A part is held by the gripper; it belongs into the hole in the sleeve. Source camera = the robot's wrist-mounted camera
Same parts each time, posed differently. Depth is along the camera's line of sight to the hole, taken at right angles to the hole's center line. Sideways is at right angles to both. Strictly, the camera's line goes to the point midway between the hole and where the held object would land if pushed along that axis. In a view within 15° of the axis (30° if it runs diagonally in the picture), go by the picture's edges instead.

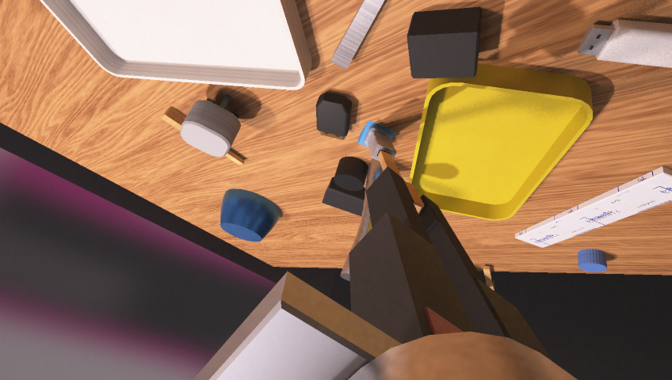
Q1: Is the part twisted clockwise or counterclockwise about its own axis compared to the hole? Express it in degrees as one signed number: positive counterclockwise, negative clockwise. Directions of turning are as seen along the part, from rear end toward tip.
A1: 0

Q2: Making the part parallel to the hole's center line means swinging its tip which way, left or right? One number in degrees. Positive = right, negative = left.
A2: 0

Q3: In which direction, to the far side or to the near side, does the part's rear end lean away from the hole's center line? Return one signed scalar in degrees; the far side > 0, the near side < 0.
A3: 0

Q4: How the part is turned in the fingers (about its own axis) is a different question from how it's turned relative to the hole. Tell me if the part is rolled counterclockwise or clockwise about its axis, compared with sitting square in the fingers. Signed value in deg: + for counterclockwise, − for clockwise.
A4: 16

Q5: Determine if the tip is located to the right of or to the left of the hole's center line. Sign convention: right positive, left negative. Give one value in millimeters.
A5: 0.1
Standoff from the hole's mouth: 0.6 mm

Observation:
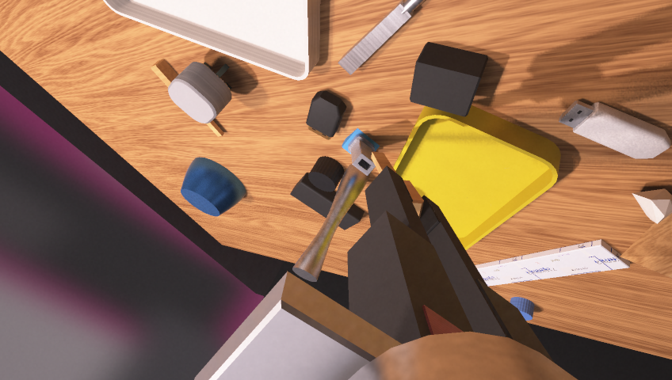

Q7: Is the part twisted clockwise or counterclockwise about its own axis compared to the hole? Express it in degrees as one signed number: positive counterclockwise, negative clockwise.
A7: 31

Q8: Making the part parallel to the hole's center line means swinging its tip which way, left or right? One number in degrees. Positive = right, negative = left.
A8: 4

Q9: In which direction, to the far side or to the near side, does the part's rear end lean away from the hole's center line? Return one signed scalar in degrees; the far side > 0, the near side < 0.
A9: 1

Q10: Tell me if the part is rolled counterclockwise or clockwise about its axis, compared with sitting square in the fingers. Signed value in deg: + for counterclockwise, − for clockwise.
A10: 31

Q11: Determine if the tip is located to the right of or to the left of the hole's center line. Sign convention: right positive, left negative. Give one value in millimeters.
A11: 9.5
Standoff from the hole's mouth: 5.7 mm

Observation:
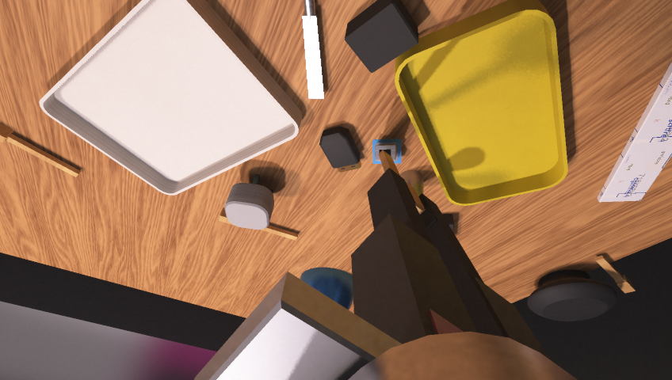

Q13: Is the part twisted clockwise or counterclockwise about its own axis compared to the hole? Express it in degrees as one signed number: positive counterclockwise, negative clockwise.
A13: -41

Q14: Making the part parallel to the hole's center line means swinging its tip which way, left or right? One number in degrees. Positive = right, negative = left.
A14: 8

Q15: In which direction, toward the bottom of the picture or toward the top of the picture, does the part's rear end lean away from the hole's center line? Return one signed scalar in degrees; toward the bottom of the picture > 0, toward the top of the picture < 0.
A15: 15

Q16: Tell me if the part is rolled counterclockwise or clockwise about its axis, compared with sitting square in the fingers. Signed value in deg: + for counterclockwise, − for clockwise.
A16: 0

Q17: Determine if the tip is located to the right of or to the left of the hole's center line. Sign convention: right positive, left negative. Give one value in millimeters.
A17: 0.1

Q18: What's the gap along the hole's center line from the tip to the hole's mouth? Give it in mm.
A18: Can't tell exactly when looking along the axis: roughly 4 to 30 mm. A look from the side would settle it.

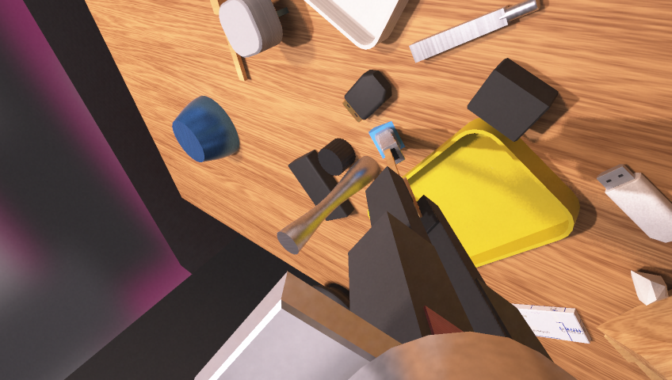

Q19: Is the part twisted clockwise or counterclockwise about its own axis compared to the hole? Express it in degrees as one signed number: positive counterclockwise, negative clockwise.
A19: -5

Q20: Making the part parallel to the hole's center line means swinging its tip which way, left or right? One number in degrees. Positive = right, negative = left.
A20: 0

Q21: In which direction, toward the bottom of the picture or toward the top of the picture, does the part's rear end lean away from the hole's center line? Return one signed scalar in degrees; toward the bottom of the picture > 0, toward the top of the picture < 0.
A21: 3

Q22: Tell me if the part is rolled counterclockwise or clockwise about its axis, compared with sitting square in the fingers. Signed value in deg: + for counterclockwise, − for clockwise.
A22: -26

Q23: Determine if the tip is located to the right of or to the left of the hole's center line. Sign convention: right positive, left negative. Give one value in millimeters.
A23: -3.5
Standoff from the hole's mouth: 1.5 mm

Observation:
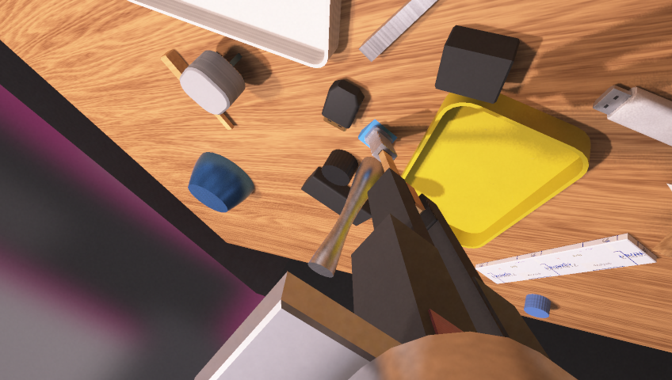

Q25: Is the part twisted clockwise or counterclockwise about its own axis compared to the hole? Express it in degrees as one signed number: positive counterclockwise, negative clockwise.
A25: 0

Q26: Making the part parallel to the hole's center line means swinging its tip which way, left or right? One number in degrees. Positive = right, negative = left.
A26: 0

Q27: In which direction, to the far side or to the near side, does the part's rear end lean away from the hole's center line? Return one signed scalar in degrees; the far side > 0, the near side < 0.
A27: 0

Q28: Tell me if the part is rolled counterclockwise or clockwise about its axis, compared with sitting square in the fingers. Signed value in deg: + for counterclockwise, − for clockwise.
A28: 0

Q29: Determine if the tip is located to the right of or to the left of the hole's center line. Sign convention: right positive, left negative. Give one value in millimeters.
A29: 0.0
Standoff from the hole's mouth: 0.1 mm

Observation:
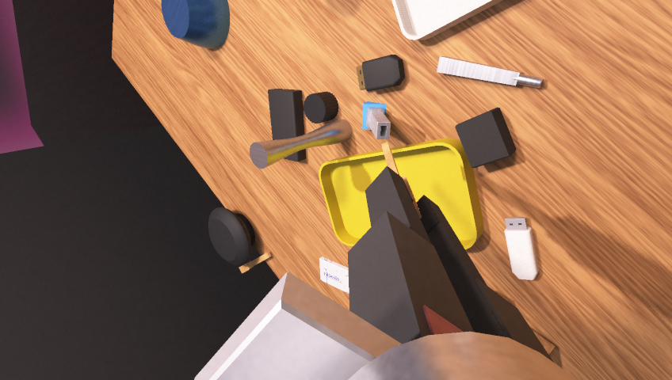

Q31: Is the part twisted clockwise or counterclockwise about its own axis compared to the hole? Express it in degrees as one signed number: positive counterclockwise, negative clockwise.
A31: 27

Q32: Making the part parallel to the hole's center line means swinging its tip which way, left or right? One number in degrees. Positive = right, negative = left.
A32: -4

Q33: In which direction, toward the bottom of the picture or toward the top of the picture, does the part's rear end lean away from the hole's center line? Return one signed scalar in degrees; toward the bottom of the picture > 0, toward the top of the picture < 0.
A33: 2

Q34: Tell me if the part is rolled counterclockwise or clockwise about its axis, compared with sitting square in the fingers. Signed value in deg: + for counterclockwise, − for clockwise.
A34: -27

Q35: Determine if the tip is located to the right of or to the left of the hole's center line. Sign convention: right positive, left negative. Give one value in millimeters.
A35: -6.2
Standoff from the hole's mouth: 46.4 mm

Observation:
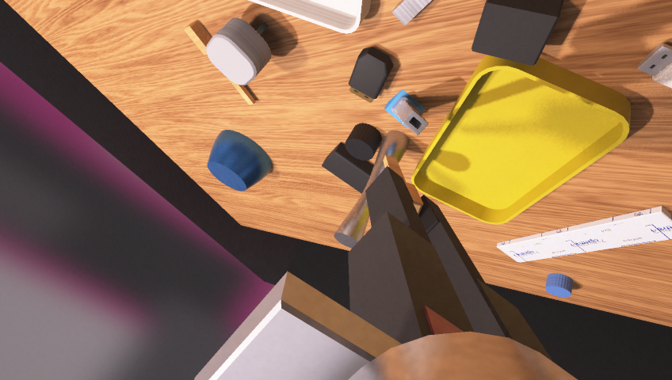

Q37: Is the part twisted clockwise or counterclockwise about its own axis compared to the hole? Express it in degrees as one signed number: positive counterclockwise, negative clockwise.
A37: 21

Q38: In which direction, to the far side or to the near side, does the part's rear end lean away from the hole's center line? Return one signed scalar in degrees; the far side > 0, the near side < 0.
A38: -3

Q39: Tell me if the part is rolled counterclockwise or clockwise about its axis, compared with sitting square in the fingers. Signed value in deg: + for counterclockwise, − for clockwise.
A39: 21

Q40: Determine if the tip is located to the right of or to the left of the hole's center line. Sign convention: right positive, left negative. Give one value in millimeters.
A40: -24.9
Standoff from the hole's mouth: 5.7 mm

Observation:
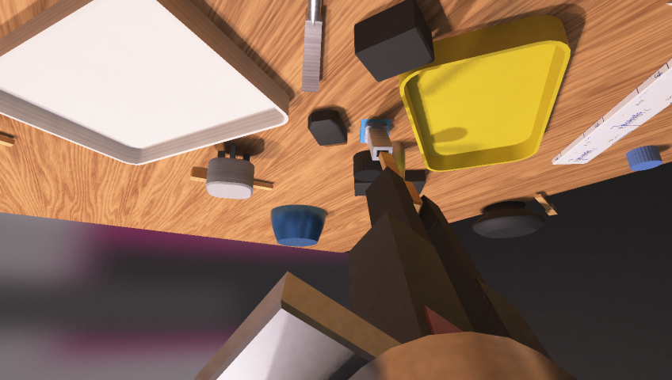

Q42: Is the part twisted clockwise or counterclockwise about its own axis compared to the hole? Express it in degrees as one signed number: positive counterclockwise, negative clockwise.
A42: -12

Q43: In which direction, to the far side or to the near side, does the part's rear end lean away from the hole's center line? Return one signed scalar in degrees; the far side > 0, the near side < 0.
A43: -6

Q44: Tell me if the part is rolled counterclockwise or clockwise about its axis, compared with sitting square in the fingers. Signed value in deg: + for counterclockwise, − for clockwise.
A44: 26

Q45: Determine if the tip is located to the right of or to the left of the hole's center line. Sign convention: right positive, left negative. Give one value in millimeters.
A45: 0.9
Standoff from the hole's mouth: 9.2 mm
